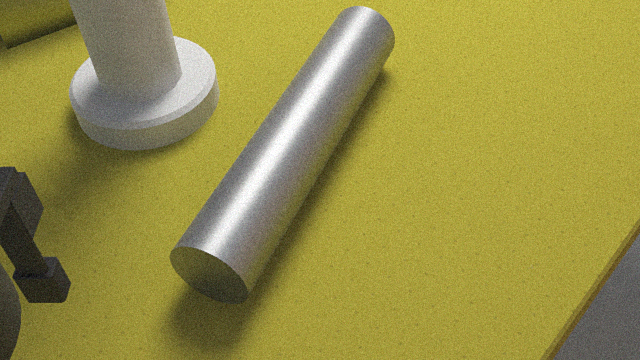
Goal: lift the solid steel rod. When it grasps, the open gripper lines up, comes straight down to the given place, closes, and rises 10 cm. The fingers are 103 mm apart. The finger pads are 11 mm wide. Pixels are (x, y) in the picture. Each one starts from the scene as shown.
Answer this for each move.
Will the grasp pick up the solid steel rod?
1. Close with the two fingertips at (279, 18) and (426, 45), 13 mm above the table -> No
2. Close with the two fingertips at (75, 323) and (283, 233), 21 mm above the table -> No
